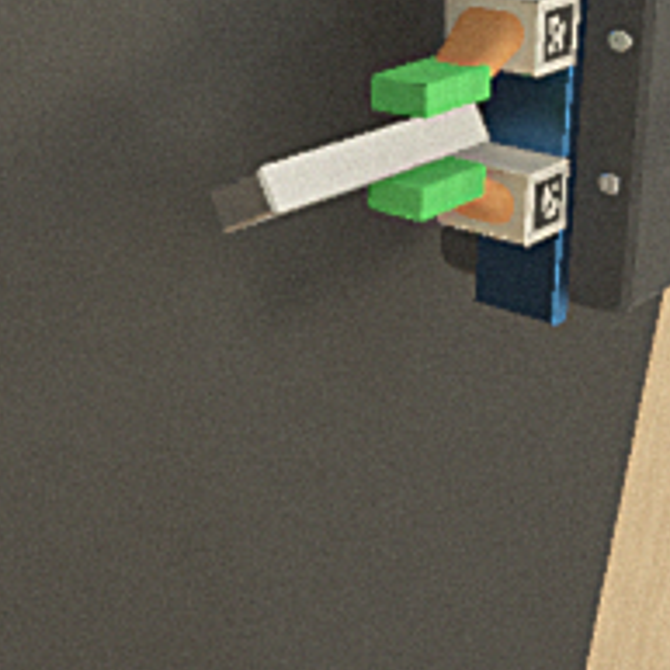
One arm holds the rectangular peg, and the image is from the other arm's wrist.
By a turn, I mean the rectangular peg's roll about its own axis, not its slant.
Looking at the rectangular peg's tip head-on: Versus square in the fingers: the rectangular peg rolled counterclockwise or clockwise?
counterclockwise

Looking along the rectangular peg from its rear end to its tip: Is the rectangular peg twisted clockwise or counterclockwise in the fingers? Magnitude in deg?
29 deg clockwise

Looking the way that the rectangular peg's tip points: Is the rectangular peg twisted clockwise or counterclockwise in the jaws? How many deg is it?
29 deg clockwise

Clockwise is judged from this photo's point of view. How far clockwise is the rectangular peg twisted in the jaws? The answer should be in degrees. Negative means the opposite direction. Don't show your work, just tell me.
-29
